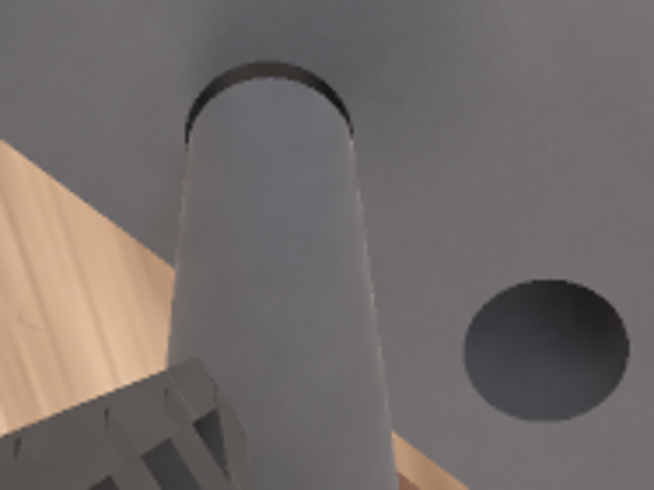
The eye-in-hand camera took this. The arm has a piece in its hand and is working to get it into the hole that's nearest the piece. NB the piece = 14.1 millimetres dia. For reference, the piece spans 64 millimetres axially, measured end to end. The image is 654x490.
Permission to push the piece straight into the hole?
Yes. It's lined up and straight, so guide it straight in.

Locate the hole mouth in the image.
(268, 139)

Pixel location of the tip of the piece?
(270, 145)

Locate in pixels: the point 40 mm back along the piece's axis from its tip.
(275, 446)

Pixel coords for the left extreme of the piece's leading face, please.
(208, 145)

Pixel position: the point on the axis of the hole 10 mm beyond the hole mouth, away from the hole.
(269, 195)

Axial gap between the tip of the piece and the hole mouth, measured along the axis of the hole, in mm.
1 mm

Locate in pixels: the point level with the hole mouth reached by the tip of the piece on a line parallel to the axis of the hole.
(270, 138)
